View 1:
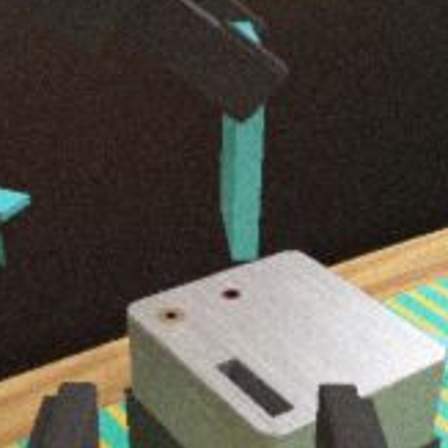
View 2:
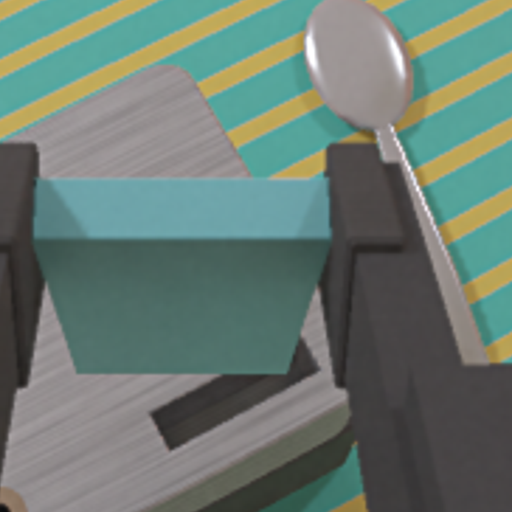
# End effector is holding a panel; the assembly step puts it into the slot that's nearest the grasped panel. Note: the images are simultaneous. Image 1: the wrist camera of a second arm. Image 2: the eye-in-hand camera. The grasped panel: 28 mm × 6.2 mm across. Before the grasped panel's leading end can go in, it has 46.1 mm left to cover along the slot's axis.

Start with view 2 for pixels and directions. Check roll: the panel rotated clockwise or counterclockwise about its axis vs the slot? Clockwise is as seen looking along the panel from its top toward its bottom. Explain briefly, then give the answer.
Across its bottom, its midline runs from [77, 351] to [285, 351]
Matched to the slot, that would run from [88, 399] to [272, 305]
So it's rolled about 28° clockwise
Answer: Clockwise
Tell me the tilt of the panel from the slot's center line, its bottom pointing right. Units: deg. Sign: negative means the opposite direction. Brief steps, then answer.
Bottom at [181, 352]
50 mm back along its center line: [181, 222]
If it were straight, that would be at [152, 229]
The difference has a component of 29.0 px right
At about 10.41 px/mm, that's 29.0 / 10.41 = 2.8 mm
Its top leans asin(2.8 / 50) = 3° that way, so its bottom points left
Answer: -3
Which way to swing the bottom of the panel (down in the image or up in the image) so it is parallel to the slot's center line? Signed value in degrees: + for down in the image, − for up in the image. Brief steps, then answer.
Bottom at [181, 352]
50 mm back along its center line: [181, 222]
If it were straight, that would be at [152, 229]
The difference has a component of 7.4 px up in the image
At about 9.84 px/mm, that's 7.4 / 9.84 = 0.8 mm
Its top leans asin(0.8 / 50) = 1° that way, so its bottom points down in the image
Answer: -1
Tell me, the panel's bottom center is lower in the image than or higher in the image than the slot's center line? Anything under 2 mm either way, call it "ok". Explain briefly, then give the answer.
Bottom at [181, 352], slot at [235, 391]
Gap along the axis ≈ 46.1 mm
Pushed straight in, it lands at [196, 415]
Its miss has a component of 23.1 px down in the image
Scale that way ≈ 5.75 px/mm
Offset = 23.1 / 5.75 = 4.0 mm
Answer: Lower
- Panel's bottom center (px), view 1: [237, 232]
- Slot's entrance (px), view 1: [253, 385]
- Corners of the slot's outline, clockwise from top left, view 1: [213, 365], [234, 357], [294, 407], [272, 417]
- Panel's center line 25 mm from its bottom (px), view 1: [240, 146]
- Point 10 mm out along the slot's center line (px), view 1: [253, 357]
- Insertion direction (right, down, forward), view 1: [0.01, 0.79, 0.62]
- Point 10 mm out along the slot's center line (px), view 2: [234, 379]
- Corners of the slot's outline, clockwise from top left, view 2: [149, 413], [299, 332], [321, 369], [169, 451]
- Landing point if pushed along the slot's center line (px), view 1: [236, 373]
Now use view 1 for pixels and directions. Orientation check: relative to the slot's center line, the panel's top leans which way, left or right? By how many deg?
Right, 1 deg
